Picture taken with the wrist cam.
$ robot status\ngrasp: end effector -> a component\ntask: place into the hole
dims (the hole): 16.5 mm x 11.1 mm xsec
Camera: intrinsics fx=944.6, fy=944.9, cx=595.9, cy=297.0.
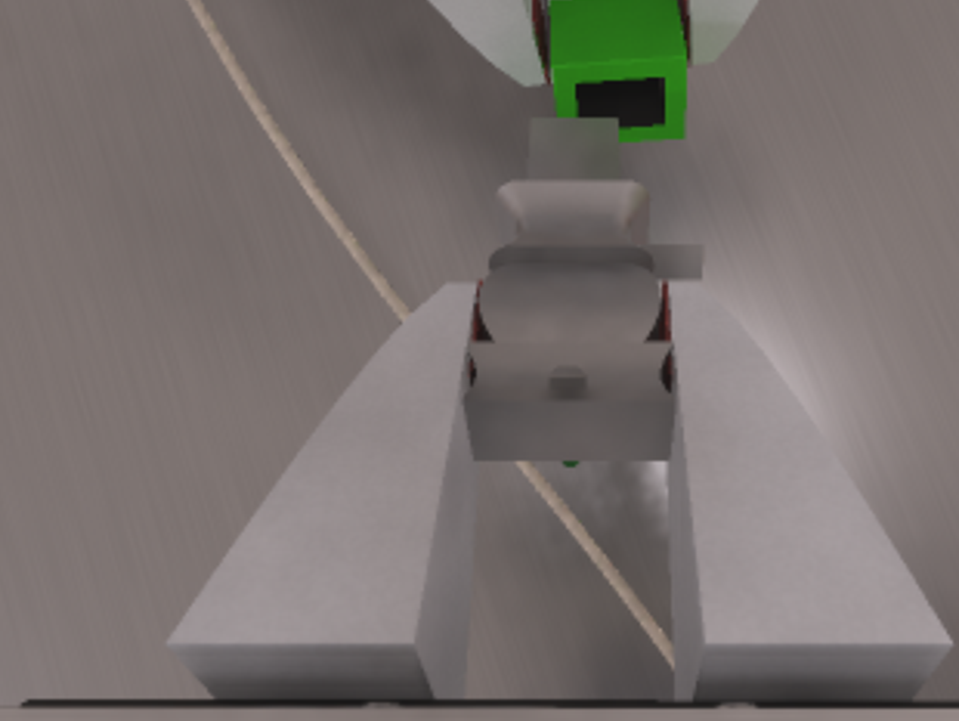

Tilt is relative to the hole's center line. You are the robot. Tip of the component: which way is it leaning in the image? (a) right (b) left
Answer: a
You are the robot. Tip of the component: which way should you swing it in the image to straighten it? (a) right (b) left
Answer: b
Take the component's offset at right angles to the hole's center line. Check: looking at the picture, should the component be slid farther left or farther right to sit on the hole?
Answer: Farther right
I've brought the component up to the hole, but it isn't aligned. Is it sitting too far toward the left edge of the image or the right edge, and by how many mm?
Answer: The left edge, 8.8 mm
